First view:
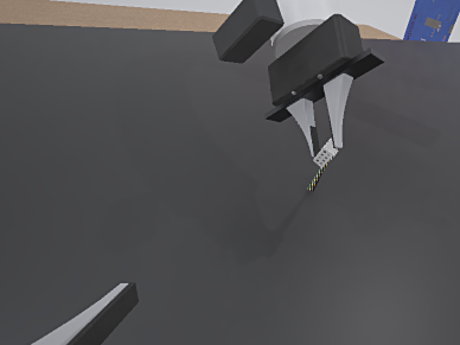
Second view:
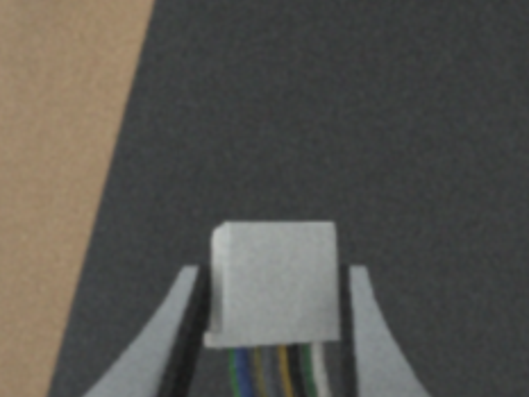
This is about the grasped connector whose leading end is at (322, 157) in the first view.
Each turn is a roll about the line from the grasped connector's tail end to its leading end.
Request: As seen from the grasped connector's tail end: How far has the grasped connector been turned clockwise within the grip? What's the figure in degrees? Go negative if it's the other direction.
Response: 21

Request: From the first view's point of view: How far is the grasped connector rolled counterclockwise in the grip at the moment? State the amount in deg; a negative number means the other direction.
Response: 21

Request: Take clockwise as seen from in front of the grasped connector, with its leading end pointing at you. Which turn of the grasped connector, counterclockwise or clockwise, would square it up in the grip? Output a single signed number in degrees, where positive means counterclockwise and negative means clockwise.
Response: -21

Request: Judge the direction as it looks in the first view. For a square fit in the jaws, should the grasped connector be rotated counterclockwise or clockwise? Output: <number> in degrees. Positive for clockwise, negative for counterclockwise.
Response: 21
